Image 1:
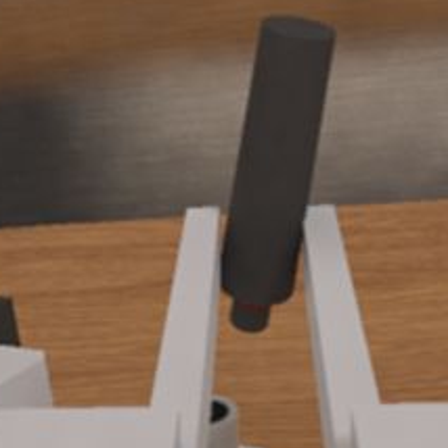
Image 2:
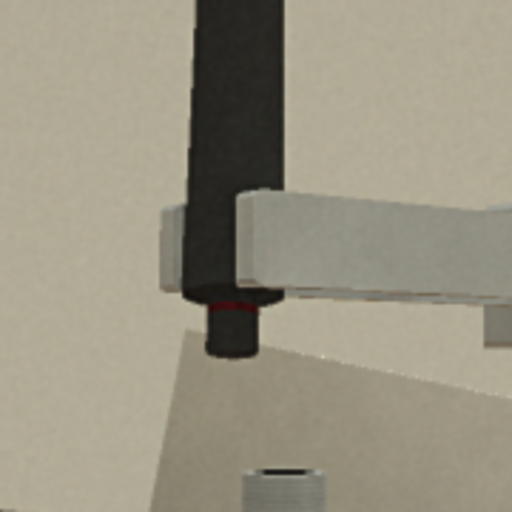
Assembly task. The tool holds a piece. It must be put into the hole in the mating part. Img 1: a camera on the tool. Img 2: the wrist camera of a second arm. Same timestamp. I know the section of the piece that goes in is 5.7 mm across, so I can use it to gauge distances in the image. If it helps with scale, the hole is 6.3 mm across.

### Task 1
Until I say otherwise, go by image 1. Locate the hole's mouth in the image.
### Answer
(207, 411)
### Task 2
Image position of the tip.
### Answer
(248, 322)
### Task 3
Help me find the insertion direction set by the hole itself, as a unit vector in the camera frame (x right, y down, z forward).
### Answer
[0.02, 0.99, 0.13]
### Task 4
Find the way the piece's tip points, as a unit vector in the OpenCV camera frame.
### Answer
[-0.14, 0.95, 0.26]
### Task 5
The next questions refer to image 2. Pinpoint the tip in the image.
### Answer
(231, 354)
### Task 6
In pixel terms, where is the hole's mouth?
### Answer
(284, 472)
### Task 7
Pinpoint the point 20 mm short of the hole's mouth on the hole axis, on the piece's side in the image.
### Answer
(284, 278)
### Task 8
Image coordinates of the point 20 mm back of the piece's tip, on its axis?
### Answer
(235, 176)
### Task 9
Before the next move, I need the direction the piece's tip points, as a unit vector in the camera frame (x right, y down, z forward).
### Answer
[-0.01, 0.97, -0.24]
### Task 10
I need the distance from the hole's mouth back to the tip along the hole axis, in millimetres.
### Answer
12.1 mm
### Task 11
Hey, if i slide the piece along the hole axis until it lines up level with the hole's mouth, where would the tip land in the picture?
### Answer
(231, 468)
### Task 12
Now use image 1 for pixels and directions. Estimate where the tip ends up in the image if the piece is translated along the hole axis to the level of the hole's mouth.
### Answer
(250, 401)
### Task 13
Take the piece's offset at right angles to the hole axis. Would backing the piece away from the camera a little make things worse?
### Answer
Yes
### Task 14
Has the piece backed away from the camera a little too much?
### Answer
Yes
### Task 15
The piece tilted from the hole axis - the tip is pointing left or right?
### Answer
left
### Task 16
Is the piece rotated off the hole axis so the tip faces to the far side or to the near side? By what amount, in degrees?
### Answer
far side, 8°
